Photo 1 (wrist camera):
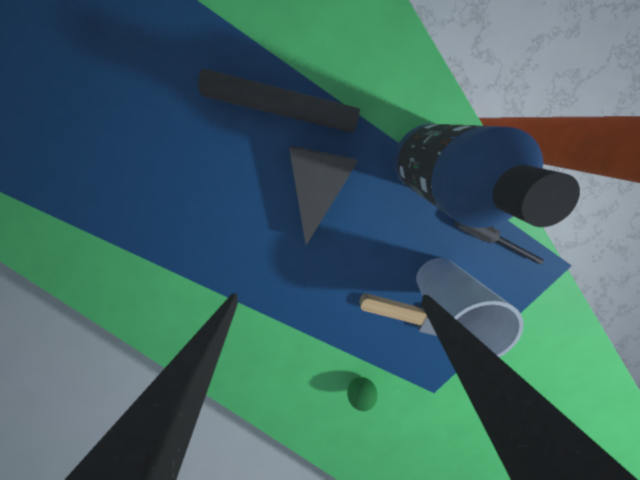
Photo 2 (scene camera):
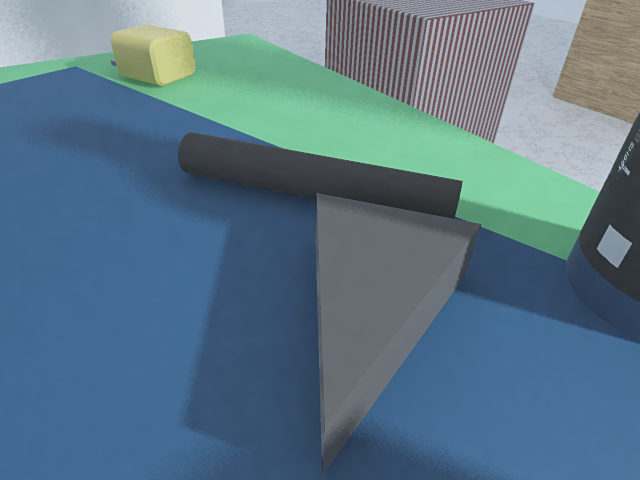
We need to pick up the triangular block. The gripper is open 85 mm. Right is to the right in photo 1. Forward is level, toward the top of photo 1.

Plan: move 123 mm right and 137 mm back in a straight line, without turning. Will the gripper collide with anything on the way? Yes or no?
No
